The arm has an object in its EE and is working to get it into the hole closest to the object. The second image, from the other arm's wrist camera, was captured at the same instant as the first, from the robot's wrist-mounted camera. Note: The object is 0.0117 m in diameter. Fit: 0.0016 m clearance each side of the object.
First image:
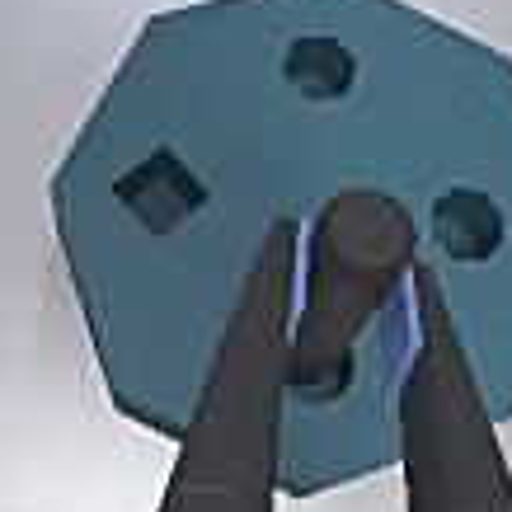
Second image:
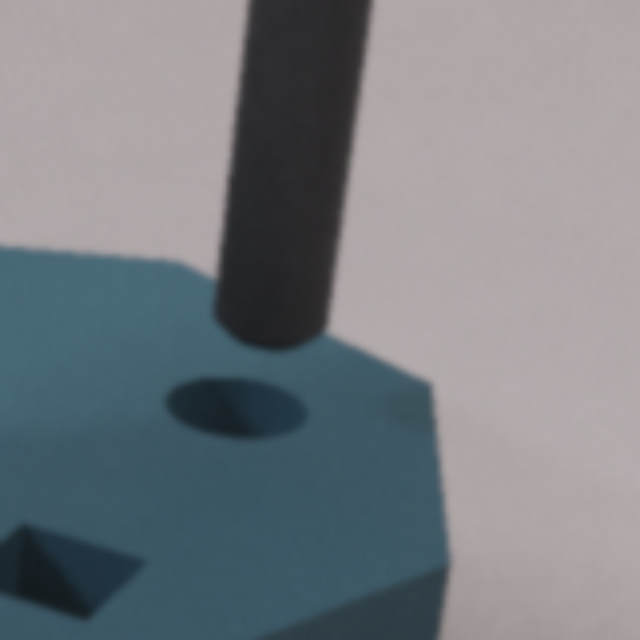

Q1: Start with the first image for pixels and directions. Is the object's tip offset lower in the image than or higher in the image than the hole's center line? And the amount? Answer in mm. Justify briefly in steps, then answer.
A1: Leading end at (299, 354), hole at (314, 363)
Gap along the axis ≈ 10.5 mm
Pushed straight in, it lands at (290, 365)
Its miss has a component of 3.1 px down in the image
Scale that way ≈ 5.52 px/mm
Offset = 3.1 / 5.52 = 0.6 mm
So: Lower, 0.6 mm
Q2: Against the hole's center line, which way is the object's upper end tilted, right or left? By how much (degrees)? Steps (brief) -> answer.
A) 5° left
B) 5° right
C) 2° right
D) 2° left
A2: Leading end at (299, 354)
50 mm back along its center line: (344, 274)
If it were straight, that would be at (361, 278)
The difference has a component of 16.5 px left
At about 7.87 px/mm, that's 16.5 / 7.87 = 2.1 mm
Its upper end leans asin(2.1 / 50) = 2° that way, so its leading end points right
So: D
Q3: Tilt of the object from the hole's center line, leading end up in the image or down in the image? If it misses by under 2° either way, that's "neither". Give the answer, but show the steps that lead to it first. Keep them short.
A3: Leading end at (299, 354)
50 mm back along its center line: (344, 274)
If it were straight, that would be at (361, 278)
The difference has a component of 4.0 px up in the image
At about 7.74 px/mm, that's 4.0 / 7.74 = 0.5 mm
Its upper end leans asin(0.5 / 50) = 1° that way, so its leading end points down in the image
So: neither
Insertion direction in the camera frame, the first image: [-0.19, 0.32, 0.93]
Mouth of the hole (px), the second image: (236, 407)
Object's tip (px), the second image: (268, 332)
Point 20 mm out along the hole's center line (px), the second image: (255, 229)
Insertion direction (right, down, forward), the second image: [-0.01, 0.89, 0.45]
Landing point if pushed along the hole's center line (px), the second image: (257, 424)
